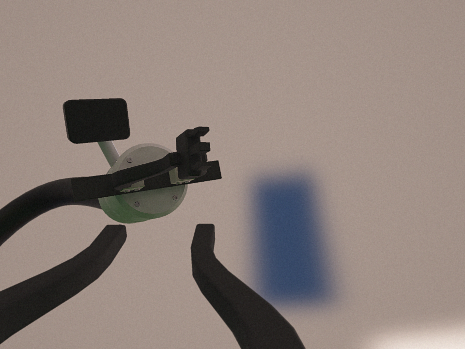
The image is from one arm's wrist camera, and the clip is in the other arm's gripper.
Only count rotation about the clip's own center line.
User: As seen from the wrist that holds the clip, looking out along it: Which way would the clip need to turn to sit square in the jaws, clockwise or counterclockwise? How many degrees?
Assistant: Clockwise, 7°
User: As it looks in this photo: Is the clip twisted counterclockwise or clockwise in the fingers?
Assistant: Clockwise
